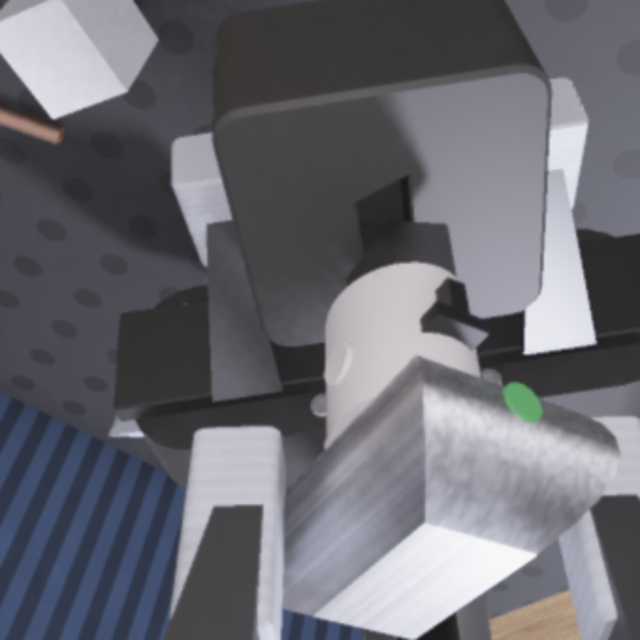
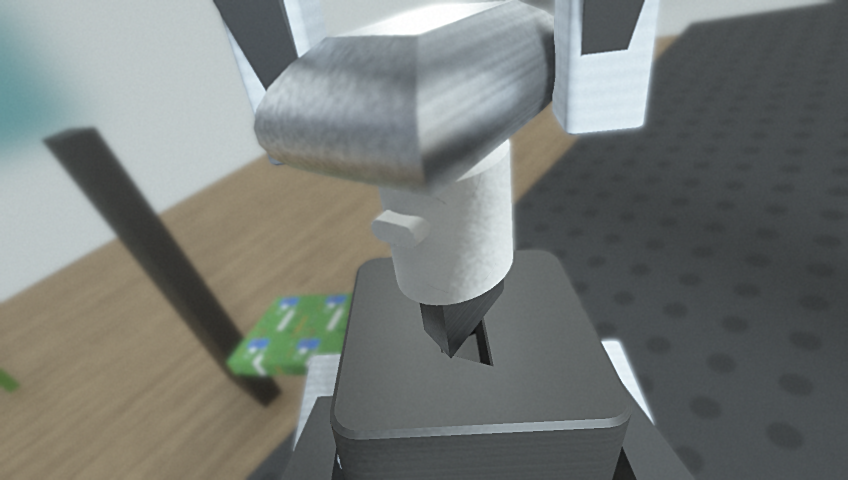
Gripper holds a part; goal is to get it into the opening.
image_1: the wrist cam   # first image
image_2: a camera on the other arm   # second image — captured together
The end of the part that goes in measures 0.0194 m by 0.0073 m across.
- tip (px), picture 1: (389, 256)
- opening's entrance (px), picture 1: (387, 234)
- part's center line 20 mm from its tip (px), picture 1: (399, 364)
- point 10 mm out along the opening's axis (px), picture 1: (397, 281)
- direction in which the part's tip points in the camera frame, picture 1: [-0.01, -0.65, 0.76]
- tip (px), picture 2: (461, 317)
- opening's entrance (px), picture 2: (461, 324)
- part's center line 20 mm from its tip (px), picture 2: (450, 221)
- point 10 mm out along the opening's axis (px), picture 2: (461, 280)
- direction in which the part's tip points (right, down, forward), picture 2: [0.13, 0.84, 0.53]
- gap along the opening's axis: 3.1 mm
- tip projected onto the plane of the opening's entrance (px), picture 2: (461, 330)
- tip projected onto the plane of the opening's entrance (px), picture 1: (386, 242)

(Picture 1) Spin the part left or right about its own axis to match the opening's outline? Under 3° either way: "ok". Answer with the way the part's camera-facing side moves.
left

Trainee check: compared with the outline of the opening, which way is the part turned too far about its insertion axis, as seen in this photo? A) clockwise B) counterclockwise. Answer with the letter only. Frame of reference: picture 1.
A

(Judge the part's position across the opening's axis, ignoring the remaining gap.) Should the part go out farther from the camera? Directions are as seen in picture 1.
No

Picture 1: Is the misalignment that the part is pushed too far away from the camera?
Yes

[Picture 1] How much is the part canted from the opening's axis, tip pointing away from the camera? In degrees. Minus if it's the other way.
-1
